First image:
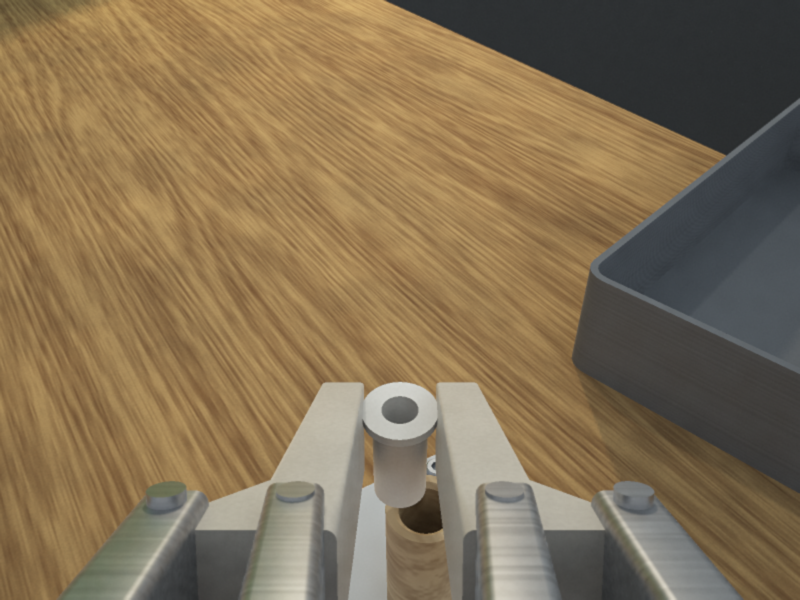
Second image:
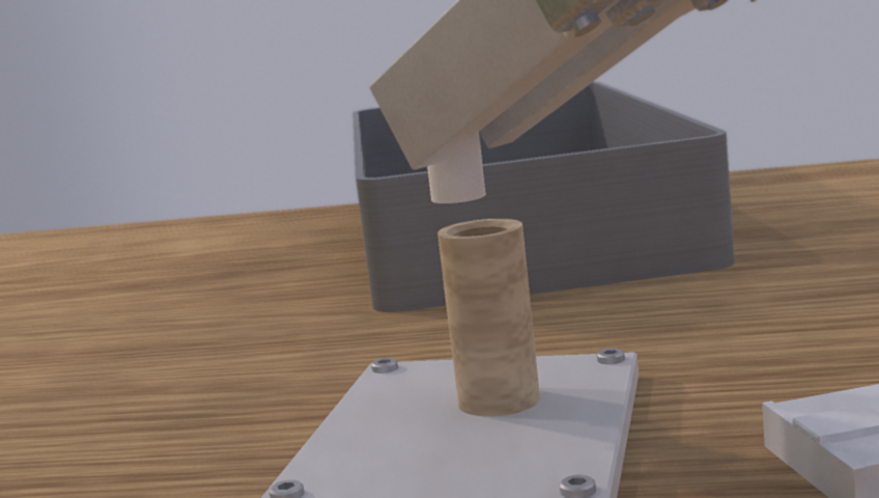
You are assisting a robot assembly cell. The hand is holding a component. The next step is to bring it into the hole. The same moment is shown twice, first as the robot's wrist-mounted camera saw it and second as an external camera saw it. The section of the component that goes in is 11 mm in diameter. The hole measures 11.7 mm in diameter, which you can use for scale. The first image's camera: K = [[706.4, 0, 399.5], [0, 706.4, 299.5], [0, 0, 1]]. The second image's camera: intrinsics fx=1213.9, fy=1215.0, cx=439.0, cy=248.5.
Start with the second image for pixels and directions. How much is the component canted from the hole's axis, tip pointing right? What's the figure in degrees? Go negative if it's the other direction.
0
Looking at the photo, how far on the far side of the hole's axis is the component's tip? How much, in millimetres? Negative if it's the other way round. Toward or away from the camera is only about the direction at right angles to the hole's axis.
-4
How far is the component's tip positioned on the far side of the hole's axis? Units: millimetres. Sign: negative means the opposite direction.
-4
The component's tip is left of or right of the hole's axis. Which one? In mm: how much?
4 mm left
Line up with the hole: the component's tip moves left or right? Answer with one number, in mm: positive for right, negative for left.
4
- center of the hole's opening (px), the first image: (425, 507)
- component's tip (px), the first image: (400, 485)
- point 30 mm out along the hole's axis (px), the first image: (428, 414)
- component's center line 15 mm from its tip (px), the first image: (400, 439)
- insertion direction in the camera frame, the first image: [0.00, 0.78, 0.62]
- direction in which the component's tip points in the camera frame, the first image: [0.00, 0.78, 0.62]
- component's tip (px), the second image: (458, 197)
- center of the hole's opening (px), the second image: (479, 228)
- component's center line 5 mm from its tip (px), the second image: (455, 173)
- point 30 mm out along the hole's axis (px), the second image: (463, 83)
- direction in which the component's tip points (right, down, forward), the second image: [0.12, 0.97, 0.22]
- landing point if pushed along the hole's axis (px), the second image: (462, 234)
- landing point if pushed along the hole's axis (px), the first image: (400, 507)
